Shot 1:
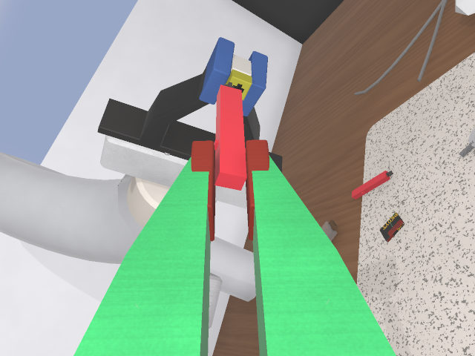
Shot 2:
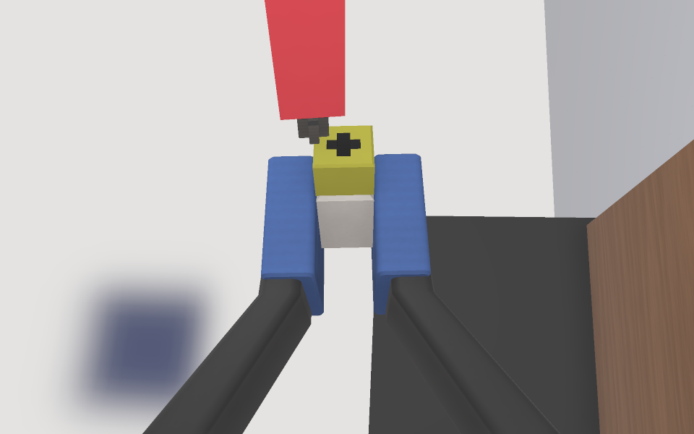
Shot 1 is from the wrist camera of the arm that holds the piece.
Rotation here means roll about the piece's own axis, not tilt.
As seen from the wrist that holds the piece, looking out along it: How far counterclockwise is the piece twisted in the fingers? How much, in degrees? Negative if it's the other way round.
-18

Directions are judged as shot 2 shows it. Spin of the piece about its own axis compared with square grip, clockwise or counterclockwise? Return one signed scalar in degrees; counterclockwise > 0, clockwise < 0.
-18

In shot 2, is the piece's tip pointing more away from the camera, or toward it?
Away
